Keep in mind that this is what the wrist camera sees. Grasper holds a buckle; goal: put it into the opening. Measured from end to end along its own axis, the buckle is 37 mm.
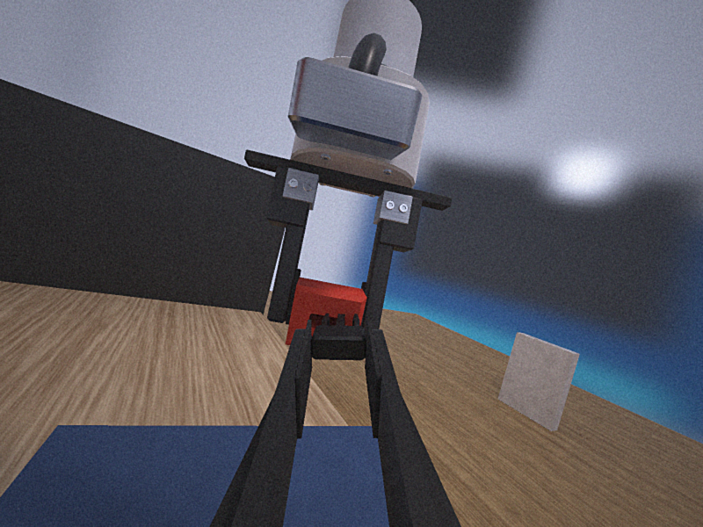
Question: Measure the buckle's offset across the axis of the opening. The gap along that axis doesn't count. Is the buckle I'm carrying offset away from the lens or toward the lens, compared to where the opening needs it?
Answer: It's offset toward the lens.
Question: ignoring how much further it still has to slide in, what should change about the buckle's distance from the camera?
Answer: make it farther
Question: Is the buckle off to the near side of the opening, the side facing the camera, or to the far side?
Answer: near
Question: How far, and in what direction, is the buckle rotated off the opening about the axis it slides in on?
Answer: 11 degrees counterclockwise
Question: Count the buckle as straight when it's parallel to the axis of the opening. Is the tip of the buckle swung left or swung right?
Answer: It's swung right.
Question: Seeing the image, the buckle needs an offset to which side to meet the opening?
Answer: The left
